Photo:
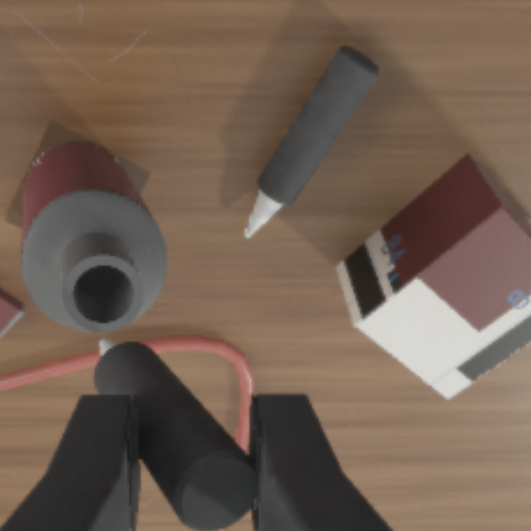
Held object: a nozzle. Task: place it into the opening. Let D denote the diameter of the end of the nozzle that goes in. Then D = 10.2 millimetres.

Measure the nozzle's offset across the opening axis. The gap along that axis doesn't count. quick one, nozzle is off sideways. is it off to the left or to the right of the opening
to the left
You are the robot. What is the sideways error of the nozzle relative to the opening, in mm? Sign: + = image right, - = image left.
-2.6 mm
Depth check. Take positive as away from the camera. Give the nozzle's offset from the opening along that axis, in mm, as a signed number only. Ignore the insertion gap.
+11.6
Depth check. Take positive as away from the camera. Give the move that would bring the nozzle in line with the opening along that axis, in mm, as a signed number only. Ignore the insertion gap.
-11.6
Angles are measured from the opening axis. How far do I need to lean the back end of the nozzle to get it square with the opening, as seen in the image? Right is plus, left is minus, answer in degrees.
-10°
